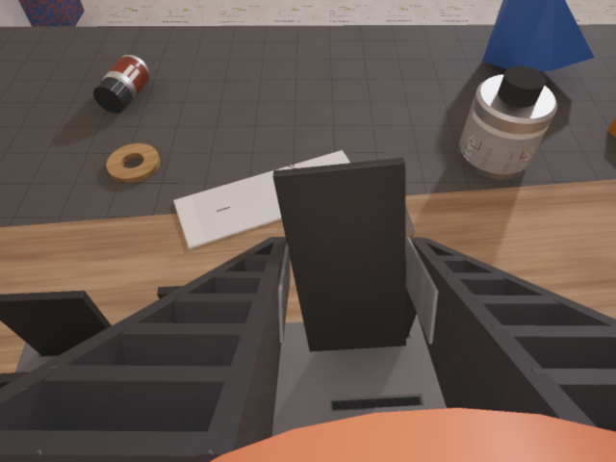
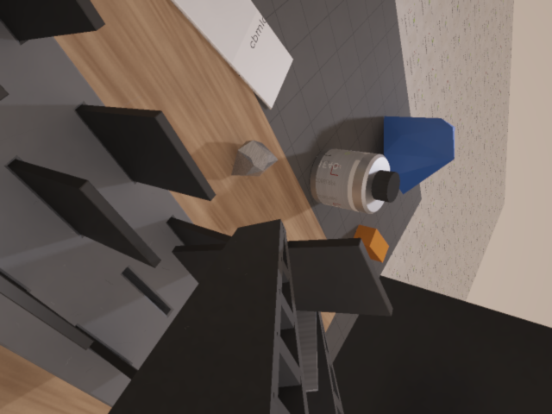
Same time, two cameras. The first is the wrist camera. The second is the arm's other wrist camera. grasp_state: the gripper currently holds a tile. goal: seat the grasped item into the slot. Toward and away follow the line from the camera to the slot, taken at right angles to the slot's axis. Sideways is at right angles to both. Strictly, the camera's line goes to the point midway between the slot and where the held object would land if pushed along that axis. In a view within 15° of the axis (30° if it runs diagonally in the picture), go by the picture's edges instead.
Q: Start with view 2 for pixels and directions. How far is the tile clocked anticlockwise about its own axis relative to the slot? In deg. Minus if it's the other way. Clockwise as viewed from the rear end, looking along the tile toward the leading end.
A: -3

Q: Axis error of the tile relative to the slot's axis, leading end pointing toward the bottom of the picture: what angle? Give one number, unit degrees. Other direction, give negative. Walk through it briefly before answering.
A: Leading end at (197, 277)
50 mm back along its center line: (323, 279)
If it were straight, that would be at (313, 327)
The difference has a component of 48.1 px toward the top of the picture
At about 3.48 px/mm, that's 48.1 / 3.48 = 13.8 mm
Its rear end leans asin(13.8 / 50) = 16° that way, so its leading end points toward the bottom of the picture
Final answer: 16
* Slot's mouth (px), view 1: (376, 402)
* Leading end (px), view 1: (357, 345)
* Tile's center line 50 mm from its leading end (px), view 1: (343, 222)
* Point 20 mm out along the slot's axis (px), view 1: (383, 382)
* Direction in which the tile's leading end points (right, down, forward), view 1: [0.13, 0.78, 0.61]
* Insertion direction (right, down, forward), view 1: [0.00, 0.61, 0.79]
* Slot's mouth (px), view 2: (149, 293)
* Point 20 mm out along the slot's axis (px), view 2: (181, 310)
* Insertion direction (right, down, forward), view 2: [-0.78, -0.19, 0.59]
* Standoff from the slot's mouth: 23.5 mm
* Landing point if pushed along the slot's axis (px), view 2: (157, 260)
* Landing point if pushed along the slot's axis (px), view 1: (352, 372)
